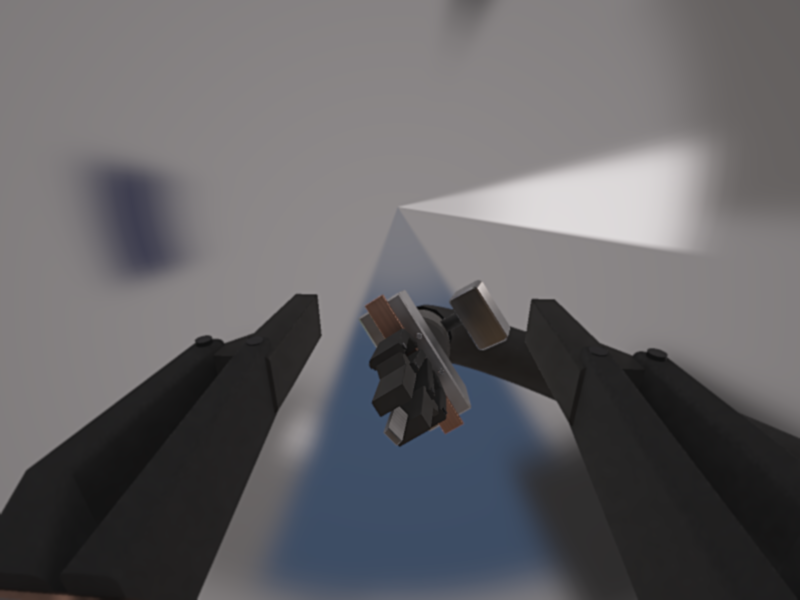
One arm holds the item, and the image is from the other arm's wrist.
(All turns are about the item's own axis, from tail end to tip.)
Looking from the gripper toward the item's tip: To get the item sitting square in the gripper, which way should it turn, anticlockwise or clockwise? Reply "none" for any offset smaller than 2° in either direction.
Anticlockwise

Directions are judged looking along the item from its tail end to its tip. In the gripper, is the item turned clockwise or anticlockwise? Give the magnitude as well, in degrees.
Clockwise, 14°

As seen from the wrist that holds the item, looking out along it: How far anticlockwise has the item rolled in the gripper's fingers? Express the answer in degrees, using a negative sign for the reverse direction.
-14
